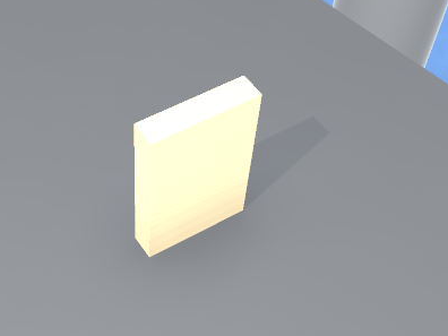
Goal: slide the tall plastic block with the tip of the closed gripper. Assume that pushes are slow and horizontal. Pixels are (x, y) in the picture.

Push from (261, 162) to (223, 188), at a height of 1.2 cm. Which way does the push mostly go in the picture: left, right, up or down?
left

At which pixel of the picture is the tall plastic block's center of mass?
(193, 171)

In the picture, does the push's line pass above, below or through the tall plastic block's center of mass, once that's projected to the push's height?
Through it

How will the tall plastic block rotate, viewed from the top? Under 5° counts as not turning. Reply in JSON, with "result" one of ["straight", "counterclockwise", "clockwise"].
{"result": "straight"}
